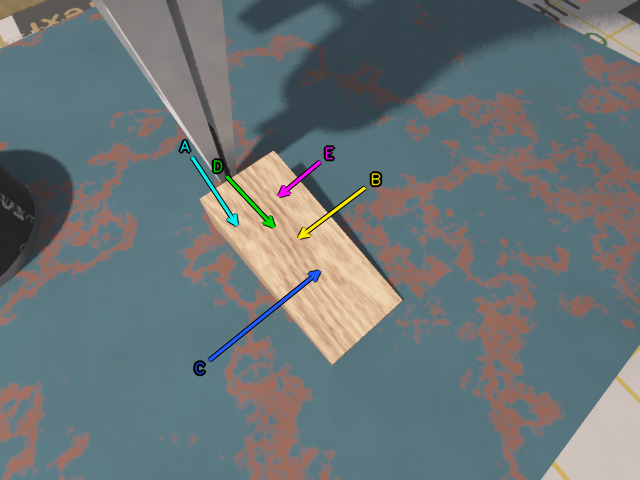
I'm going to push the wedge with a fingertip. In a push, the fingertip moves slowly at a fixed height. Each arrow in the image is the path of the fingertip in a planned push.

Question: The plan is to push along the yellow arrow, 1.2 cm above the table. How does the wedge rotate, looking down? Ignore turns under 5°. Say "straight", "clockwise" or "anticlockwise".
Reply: clockwise
